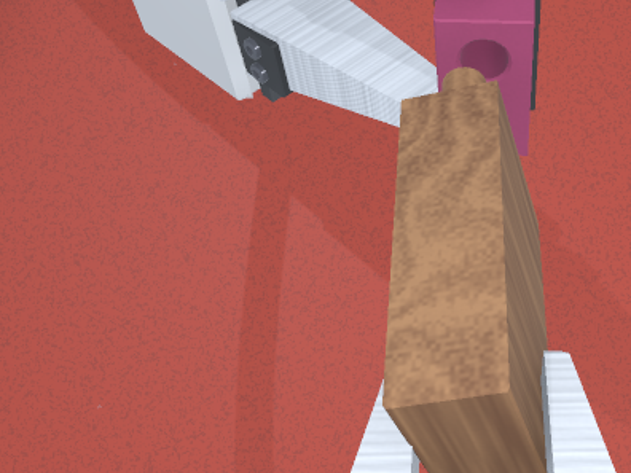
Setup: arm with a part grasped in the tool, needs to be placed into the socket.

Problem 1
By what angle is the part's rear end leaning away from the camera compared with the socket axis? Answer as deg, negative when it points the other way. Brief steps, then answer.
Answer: Tip at [474, 115]
50 mm back along its center line: [477, 316]
If it were straight, that would be at [460, 321]
The difference has a component of 5.6 px towards the camera
At about 3.35 px/mm, that's 5.6 / 3.35 = 1.7 mm
Its rear end leans asin(1.7 / 50) = 2° that way, so its tip points away from the camera
=> -2
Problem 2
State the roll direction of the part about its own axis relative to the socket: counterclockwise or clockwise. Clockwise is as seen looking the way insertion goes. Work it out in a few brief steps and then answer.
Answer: Across its tip, its midline runs from [454, 119] to [494, 111]
Matched to the socket, that would run from [454, 115] to [495, 115]
So it's rolled about 13° counterclockwise
=> Counterclockwise
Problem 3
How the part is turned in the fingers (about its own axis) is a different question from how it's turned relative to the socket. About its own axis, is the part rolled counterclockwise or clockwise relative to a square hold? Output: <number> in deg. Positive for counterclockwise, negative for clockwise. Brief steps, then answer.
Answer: Across its tip, its midline runs from [454, 119] to [494, 111]
Square in the fingers, that would run from [454, 115] to [495, 115]
So it's rolled about 13° counterclockwise
=> 13
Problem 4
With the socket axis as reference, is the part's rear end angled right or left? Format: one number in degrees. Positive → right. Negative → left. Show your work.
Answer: Tip at [474, 115]
50 mm back along its center line: [477, 316]
If it were straight, that would be at [460, 321]
The difference has a component of 17.5 px right
At about 5.99 px/mm, that's 17.5 / 5.99 = 2.9 mm
Its rear end leans asin(2.9 / 50) = 3° that way, so its tip points left
=> 3
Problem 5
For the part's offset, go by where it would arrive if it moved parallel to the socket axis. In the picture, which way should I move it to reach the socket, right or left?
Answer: right
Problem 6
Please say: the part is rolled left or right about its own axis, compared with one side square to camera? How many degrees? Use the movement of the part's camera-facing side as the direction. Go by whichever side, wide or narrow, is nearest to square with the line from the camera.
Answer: Left, 14 degrees
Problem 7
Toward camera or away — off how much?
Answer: 1.1 mm toward the camera.
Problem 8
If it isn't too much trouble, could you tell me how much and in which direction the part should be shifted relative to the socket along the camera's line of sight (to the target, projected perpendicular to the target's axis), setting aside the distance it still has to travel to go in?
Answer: 1.1 mm away from the camera
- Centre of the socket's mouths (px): [484, 94]
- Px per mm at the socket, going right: 4.8
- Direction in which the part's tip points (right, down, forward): [-0.02, -0.81, 0.59]
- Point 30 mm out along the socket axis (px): [477, 202]
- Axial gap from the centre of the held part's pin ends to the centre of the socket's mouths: 7.8 mm
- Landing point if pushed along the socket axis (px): [476, 89]
